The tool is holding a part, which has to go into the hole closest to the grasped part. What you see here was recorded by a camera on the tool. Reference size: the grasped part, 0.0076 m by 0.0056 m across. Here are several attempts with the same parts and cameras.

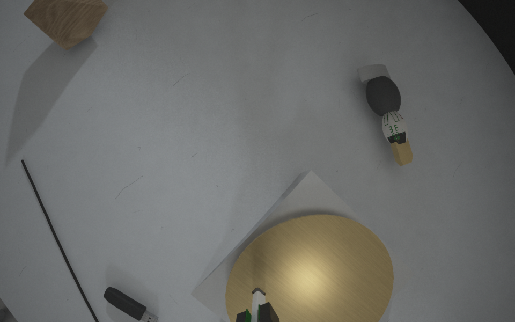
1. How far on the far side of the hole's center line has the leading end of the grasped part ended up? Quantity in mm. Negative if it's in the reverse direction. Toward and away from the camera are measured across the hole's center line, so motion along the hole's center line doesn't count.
0.3
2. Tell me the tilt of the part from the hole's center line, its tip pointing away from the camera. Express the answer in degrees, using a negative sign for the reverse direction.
0
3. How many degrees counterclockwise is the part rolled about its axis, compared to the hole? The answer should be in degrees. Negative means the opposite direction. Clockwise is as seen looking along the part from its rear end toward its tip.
0
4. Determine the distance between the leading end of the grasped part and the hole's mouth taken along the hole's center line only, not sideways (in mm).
2.8

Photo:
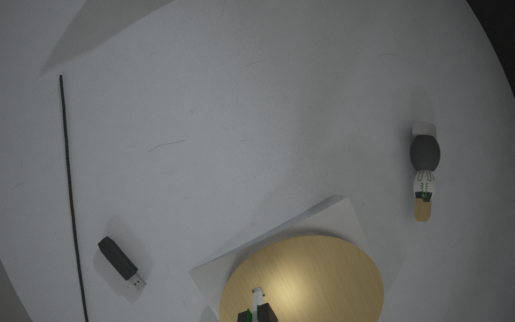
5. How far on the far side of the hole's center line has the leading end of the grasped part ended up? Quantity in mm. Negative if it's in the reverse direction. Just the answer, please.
0.0
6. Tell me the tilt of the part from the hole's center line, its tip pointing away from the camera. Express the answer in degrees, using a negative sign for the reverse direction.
0
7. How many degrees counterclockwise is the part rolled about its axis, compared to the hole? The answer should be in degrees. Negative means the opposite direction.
0
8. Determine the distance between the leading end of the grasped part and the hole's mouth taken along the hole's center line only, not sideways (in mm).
3.8

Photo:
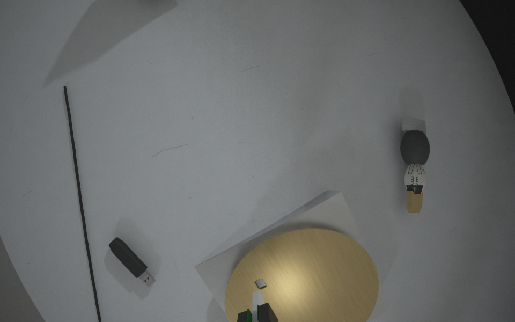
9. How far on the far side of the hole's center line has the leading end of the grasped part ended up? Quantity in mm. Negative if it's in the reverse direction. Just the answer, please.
-0.8
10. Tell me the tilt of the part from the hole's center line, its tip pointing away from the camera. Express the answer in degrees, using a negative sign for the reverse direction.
0
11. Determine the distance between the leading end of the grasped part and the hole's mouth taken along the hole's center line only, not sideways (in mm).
18.8

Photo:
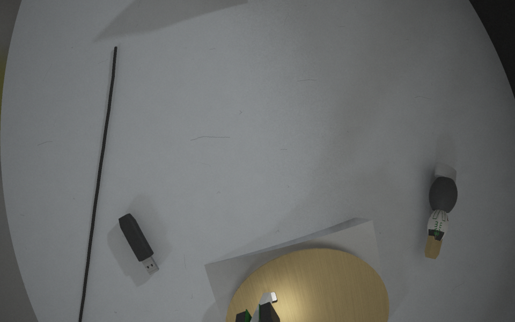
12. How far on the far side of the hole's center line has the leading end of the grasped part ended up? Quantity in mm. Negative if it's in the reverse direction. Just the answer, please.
-2.7
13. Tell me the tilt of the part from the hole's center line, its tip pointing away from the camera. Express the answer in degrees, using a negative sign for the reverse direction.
-1
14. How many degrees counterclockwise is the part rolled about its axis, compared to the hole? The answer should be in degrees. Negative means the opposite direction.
-1
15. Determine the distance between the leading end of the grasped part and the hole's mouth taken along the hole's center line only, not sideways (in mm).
3.8

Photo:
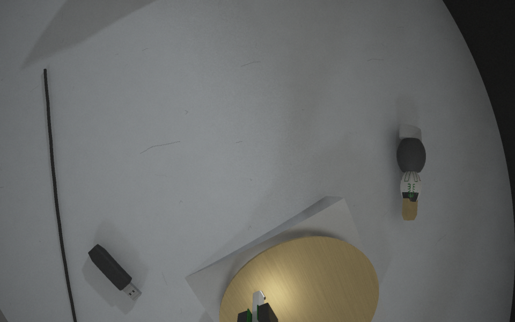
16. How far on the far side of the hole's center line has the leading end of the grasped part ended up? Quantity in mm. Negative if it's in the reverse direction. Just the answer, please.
-1.7
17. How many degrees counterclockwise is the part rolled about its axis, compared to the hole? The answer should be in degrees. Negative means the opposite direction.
0
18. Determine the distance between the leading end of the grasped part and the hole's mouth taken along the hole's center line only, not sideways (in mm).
1.4

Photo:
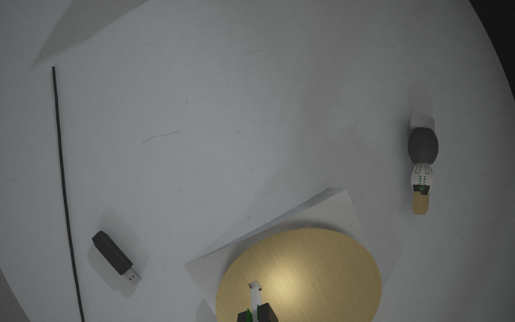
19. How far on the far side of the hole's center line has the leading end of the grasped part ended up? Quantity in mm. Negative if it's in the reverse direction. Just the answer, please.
1.7
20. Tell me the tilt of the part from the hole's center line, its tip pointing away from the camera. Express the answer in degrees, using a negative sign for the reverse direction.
-6
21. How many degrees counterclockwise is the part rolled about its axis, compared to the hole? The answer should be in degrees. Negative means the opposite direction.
0
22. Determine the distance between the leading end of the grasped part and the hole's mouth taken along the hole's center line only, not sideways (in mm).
3.3

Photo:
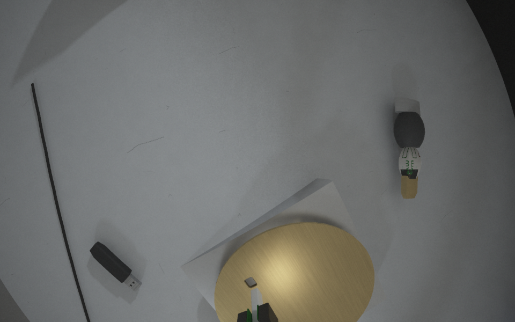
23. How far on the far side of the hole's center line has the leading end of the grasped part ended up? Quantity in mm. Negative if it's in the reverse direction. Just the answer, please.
2.0
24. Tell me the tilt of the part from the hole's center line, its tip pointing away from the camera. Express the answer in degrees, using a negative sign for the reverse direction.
0
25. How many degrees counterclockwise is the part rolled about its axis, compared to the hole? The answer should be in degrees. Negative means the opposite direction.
-5
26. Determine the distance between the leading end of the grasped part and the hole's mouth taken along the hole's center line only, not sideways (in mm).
10.5

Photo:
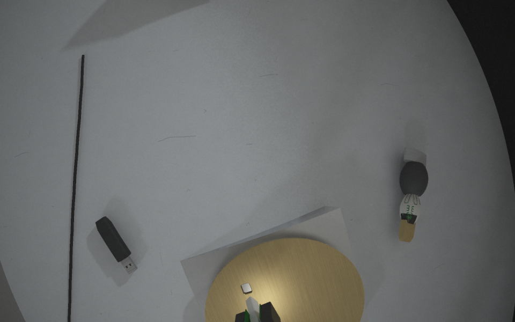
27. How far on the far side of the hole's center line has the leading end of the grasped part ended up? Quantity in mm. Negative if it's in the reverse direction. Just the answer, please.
5.1
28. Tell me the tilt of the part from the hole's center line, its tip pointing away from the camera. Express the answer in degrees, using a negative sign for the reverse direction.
5
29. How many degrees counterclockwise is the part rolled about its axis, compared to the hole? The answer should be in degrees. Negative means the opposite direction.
26
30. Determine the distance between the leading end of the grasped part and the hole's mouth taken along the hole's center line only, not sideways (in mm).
11.5
